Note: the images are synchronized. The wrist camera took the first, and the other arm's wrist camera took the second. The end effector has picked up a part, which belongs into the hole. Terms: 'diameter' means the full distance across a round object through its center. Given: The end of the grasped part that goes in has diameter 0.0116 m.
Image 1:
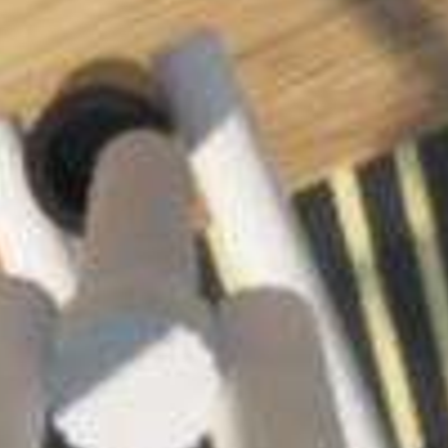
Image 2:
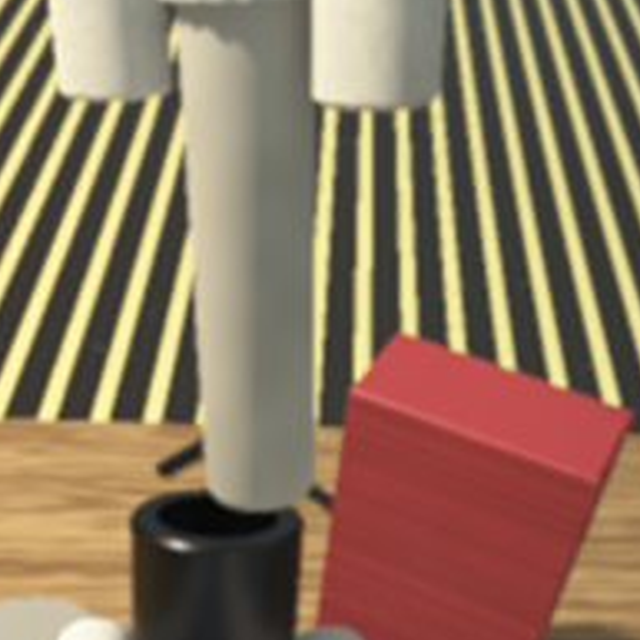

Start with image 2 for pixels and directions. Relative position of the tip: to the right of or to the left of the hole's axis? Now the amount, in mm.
right, 4.6 mm

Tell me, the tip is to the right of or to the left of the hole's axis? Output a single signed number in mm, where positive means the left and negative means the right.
-4.6

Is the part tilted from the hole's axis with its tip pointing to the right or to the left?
right

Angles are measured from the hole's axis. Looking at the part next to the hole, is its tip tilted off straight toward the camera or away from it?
Its tip is tilted off away from the camera.

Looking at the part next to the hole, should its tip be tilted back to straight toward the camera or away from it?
Its tip should be tilted back toward the camera.
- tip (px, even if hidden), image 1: [143, 174]
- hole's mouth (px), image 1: [101, 164]
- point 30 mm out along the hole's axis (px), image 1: [91, 208]
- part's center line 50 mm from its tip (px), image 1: [134, 357]
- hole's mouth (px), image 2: [217, 515]
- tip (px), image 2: [260, 487]
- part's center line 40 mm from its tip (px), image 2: [248, 73]
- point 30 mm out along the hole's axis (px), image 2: [225, 231]
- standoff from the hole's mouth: 4.3 mm
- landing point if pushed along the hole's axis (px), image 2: [258, 524]
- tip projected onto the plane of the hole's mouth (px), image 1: [143, 168]
